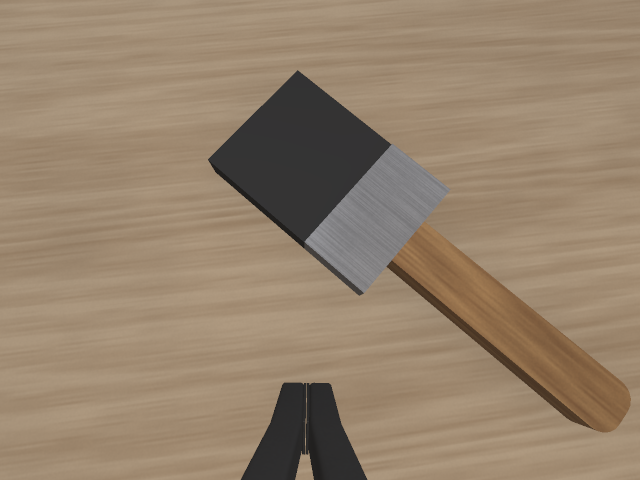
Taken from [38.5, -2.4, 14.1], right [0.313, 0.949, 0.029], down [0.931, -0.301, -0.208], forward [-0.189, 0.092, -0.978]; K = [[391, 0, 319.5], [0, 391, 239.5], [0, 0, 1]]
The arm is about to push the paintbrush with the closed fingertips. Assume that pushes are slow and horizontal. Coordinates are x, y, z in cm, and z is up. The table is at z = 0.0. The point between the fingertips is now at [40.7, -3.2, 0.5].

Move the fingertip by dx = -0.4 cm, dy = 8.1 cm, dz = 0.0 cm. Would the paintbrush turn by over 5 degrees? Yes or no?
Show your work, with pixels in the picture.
The push goes from [306, 397] to [525, 308].
In the picture, it goes mostly right.
The center of mass is at [389, 231].
The push's line passes below the center of mass.
Pushing right, below the center of mass, turns it counterclockwise.
Answer: Yes
